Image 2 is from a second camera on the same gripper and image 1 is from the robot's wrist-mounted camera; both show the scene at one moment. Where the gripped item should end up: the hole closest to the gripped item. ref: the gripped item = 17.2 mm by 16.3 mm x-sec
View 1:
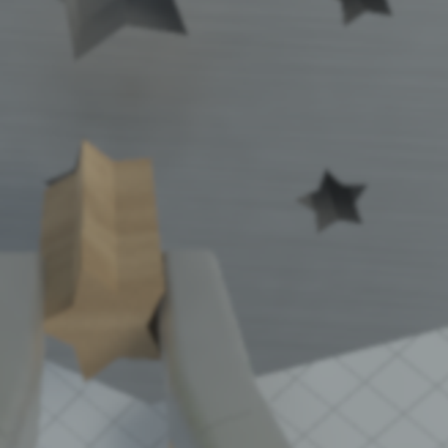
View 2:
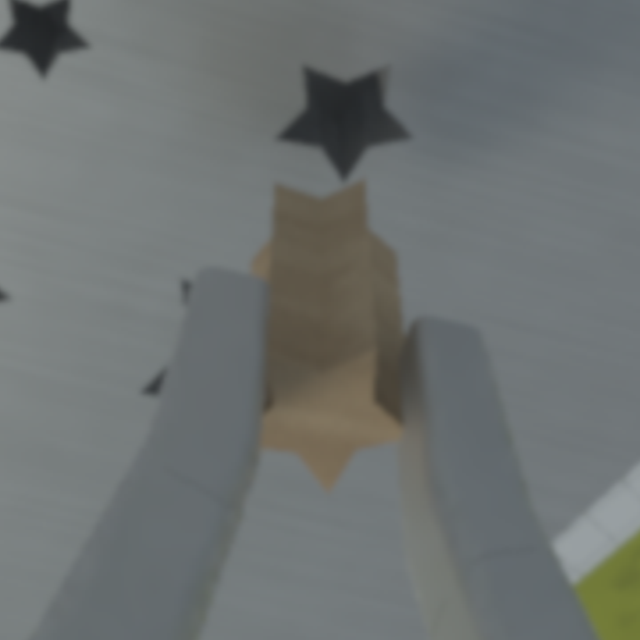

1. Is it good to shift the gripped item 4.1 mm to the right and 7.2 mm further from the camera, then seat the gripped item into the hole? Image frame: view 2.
Not yet. That move goes the wrong way. Tilt the gripped item's rear end 2° to the right, pivoting on its tip. Twist it 4° clockwise, as seen from its rear end. Shift the gripped item 4.1 mm to the right and 7.2 mm nearer to the camera. Then guide it straight in.
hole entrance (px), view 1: [98, 186]
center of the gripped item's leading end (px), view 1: [103, 189]
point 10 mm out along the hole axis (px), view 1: [95, 221]
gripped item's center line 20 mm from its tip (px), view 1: [104, 272]
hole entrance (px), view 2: [345, 118]
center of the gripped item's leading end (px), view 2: [323, 235]
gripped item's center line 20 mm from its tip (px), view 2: [323, 345]
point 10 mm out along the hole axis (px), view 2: [350, 160]
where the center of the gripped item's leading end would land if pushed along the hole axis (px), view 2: [318, 171]
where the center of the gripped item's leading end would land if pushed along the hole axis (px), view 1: [106, 142]
